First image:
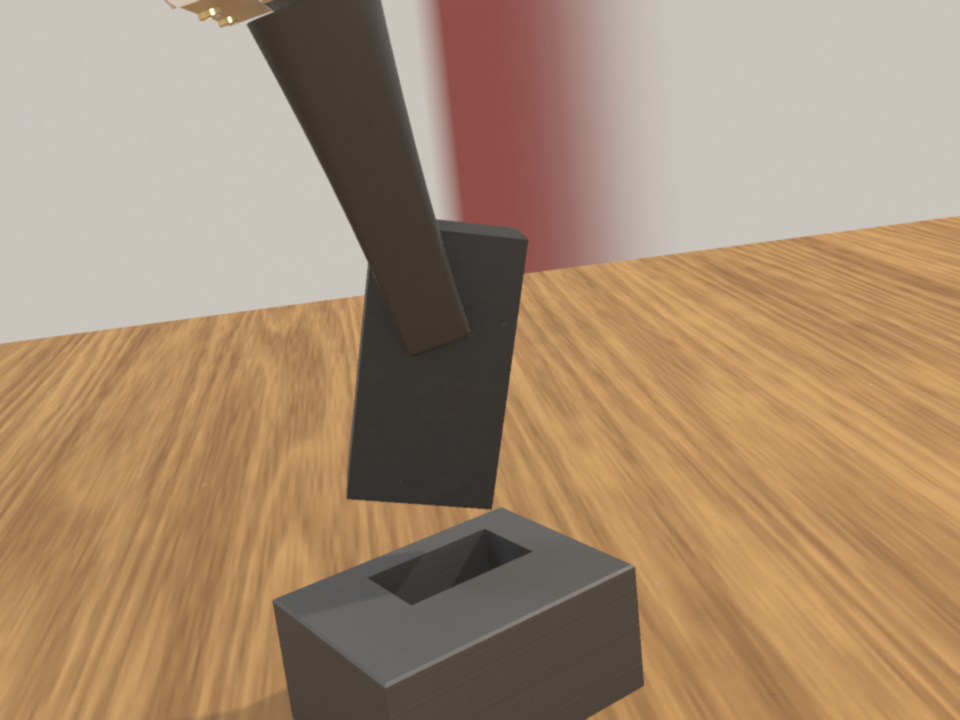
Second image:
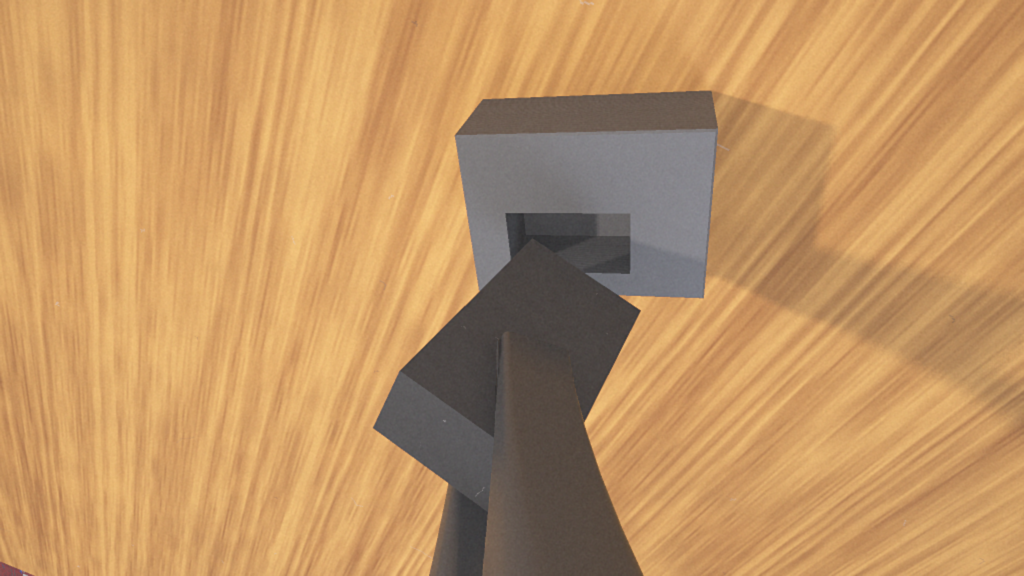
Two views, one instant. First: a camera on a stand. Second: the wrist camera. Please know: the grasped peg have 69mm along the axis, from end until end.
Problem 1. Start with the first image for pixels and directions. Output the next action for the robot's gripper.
Tilt the grasped peg's tail end 13° left, pivoting on its tip. Turn it 30° counterclockwise, as seen from its tail end. Move the grasped peg 5.9 mm right and 4.1 mm toward the camera. Then push it straight in.
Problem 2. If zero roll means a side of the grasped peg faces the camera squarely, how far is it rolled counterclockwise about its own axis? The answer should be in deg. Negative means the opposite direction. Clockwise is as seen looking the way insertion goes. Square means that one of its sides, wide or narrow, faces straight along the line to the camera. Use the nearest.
+6
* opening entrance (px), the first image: (450, 564)
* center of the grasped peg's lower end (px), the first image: (417, 489)
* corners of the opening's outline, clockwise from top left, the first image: (366, 577), (484, 528), (533, 551), (411, 605)
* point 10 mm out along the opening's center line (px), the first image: (446, 529)
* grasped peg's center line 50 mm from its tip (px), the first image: (439, 300)
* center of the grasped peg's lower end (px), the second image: (570, 298)
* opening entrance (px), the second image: (568, 243)
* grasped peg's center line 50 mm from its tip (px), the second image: (497, 398)
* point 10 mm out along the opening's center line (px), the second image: (563, 260)
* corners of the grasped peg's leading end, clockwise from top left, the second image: (532, 238), (641, 310), (606, 355), (505, 286)
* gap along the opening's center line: 20.1 mm
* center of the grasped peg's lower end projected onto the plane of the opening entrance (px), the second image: (578, 261)
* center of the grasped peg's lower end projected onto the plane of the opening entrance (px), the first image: (427, 560)
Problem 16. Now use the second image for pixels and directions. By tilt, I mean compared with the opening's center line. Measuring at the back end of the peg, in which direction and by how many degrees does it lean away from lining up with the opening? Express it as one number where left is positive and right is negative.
+13°
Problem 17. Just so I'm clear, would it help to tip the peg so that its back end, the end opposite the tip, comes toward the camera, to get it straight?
No
